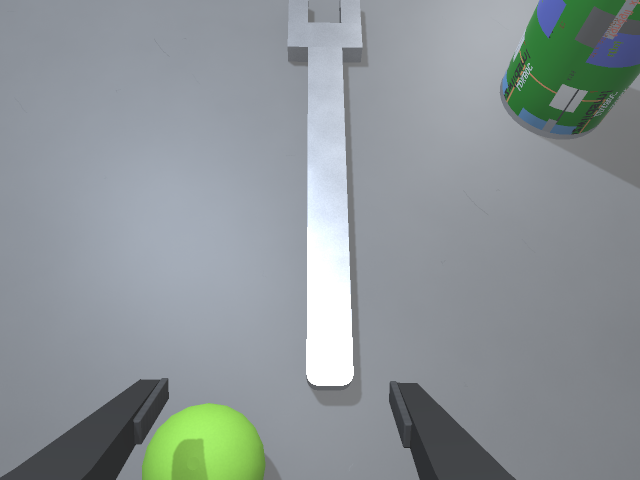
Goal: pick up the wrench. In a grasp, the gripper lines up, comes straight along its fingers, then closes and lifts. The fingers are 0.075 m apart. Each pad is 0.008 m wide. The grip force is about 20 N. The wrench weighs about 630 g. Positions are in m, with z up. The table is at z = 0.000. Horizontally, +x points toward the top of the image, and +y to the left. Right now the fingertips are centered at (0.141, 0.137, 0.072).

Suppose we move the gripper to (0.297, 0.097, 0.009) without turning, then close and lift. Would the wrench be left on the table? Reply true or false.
false
